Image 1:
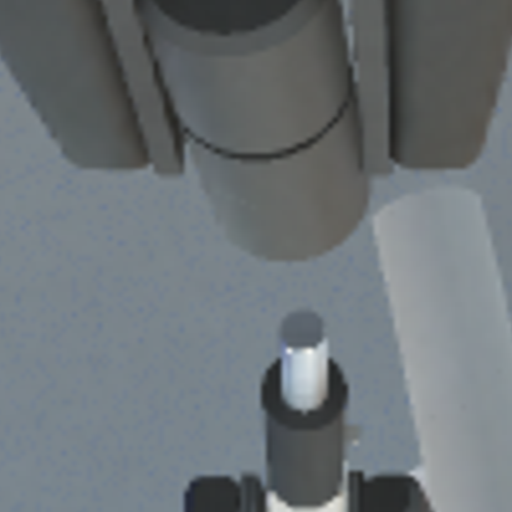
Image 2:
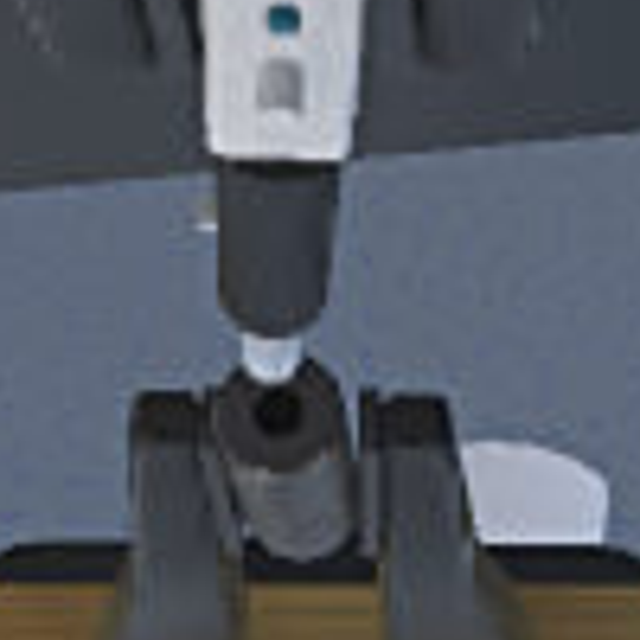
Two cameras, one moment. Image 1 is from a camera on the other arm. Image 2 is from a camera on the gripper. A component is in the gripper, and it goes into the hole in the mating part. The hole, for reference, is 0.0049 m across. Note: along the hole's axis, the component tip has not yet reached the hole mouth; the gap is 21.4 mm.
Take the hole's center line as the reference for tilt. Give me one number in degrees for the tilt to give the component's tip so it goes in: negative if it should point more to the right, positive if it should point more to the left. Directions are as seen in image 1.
+5.8°
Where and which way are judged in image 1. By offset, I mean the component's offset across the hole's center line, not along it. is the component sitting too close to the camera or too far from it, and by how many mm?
too close to the camera, 2 mm
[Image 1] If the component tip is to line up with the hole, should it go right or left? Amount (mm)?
right, 2 mm
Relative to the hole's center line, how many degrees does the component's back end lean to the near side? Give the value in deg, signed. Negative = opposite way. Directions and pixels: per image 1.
-2.1
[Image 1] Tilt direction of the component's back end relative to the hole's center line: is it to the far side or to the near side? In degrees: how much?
far side, 2.1 degrees
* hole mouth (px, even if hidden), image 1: x=291, y=191
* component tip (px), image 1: x=302, y=330
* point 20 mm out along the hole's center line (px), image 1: x=318, y=297
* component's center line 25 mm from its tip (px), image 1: x=305, y=423
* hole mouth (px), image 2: x=278, y=412
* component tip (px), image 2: x=271, y=358
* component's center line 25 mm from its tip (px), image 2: x=275, y=234
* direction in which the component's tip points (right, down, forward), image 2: [-0.13, 0.41, 0.90]
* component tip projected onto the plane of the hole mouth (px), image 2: x=293, y=439
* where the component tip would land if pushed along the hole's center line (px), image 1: x=270, y=222
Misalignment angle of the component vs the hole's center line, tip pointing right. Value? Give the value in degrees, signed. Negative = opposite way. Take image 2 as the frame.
-6.0
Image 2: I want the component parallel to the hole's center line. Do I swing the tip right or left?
right
